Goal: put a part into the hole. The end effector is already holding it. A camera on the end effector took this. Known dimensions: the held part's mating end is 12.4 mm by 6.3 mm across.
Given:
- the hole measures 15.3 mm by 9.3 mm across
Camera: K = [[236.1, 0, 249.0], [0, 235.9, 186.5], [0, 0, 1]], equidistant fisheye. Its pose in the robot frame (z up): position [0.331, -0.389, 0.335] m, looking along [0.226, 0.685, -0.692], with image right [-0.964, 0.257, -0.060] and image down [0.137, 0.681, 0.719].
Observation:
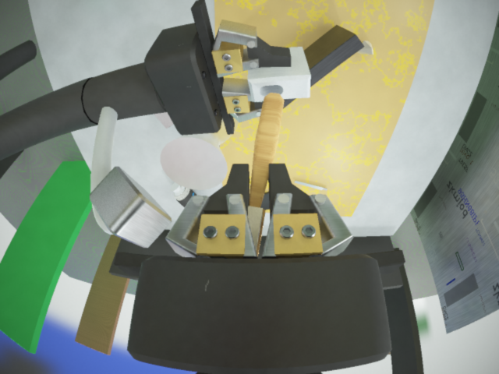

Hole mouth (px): (271, 90)

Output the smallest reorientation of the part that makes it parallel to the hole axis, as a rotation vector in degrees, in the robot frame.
[1, -10, 3]
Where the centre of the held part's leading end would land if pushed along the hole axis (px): (274, 90)

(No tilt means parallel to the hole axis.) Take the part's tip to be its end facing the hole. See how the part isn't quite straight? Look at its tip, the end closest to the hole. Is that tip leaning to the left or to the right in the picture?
Right

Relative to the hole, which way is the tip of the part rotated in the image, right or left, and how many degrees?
Right, 10 degrees

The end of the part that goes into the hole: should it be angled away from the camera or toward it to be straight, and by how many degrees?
Away from the camera, 2°

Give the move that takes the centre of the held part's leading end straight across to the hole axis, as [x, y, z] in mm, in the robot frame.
[1.8, -0.5, 0.1]

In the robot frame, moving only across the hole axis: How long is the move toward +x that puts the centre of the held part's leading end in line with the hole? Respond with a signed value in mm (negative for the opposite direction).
1.8

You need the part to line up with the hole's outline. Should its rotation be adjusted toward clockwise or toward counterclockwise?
It should be adjusted toward counterclockwise.
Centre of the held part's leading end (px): (274, 95)

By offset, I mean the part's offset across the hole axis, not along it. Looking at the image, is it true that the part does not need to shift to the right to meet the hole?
Yes

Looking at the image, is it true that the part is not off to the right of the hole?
No
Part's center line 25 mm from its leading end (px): (269, 126)
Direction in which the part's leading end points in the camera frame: [0.18, -0.91, 0.38]
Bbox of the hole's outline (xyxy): [259, 84, 283, 96]

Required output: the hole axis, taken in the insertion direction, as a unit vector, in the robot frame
[-0.03, -0.31, -0.95]
